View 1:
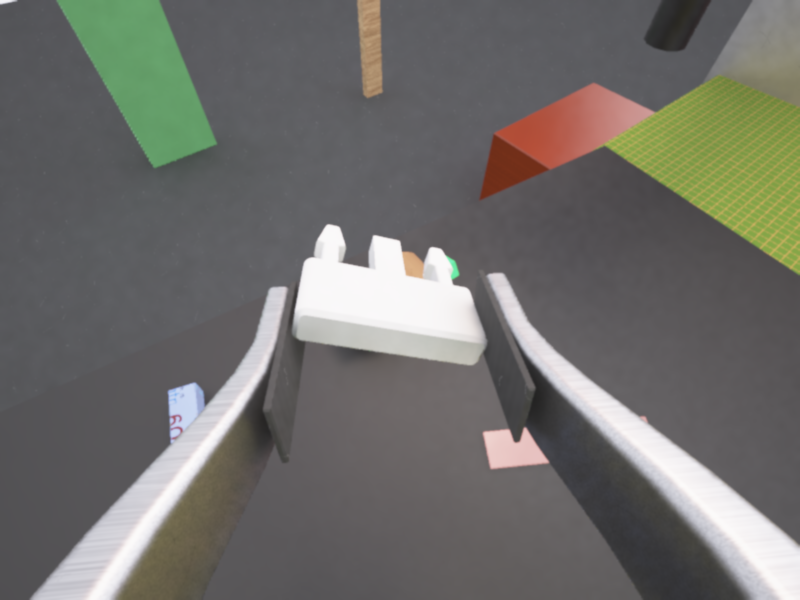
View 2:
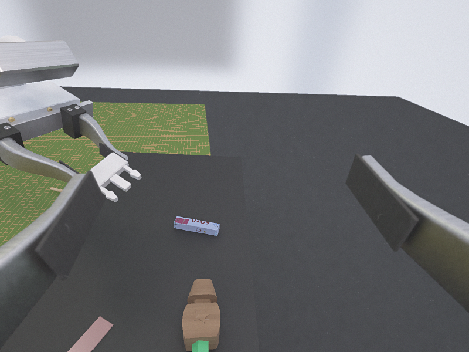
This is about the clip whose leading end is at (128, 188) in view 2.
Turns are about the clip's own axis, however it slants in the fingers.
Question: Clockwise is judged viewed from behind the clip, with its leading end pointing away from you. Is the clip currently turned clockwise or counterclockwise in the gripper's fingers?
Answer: clockwise

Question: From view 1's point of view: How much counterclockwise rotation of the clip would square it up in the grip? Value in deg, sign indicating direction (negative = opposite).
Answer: +17
